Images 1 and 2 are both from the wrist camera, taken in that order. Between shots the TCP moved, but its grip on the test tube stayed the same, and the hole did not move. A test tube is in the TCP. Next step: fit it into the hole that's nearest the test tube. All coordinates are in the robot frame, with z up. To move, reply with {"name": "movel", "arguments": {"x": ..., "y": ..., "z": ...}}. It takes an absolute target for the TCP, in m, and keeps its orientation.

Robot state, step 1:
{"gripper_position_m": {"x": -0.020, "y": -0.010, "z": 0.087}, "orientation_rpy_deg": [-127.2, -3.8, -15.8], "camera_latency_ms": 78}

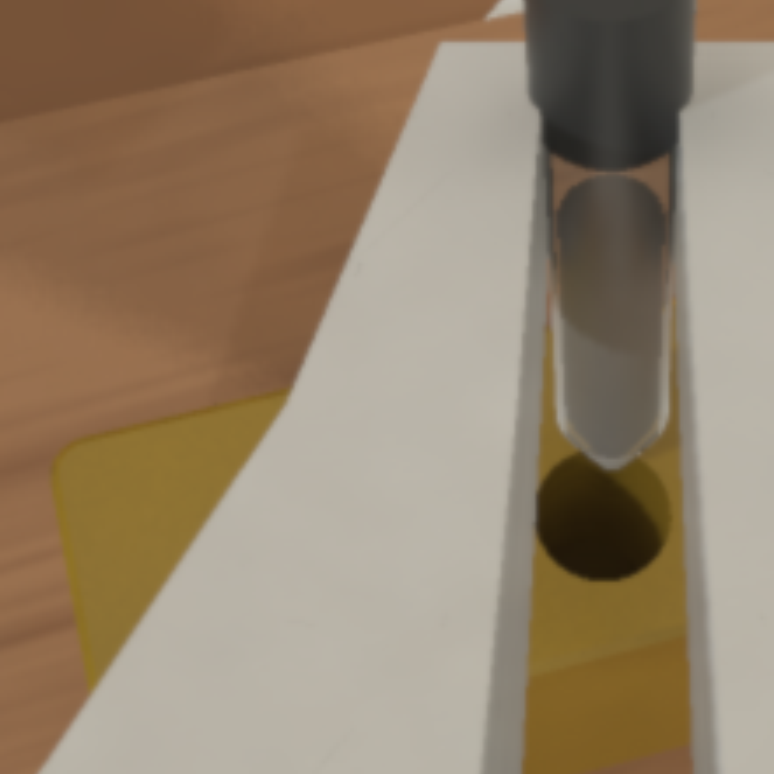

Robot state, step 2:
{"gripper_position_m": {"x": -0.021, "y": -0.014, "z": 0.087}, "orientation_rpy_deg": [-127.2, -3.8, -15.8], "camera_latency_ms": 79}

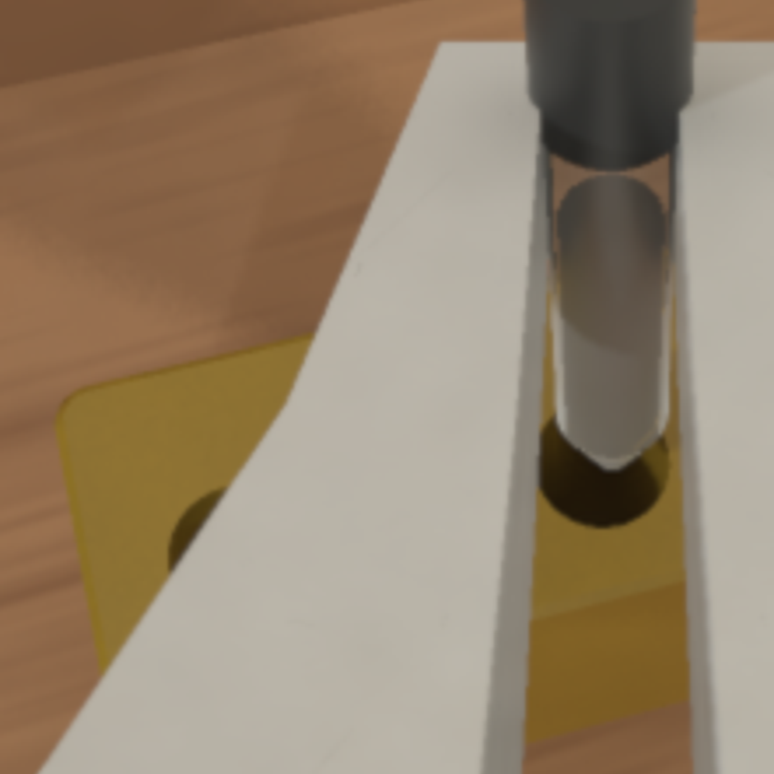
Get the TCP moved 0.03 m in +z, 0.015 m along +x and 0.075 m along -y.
{"name": "movel", "arguments": {"x": -0.006, "y": -0.089, "z": 0.117}}
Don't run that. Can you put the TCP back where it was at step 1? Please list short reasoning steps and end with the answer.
Now at {"x": -0.021, "y": -0.014, "z": 0.087}
Move by {"x": 0.001, "y": 0.004, "z": 0.000}
x: -0.021 + 0.001 = -0.020
y: -0.014 + 0.004 = -0.010
z: 0.087 + 0.000 = 0.087
Answer: {"name": "movel", "arguments": {"x": -0.020, "y": -0.010, "z": 0.087}}
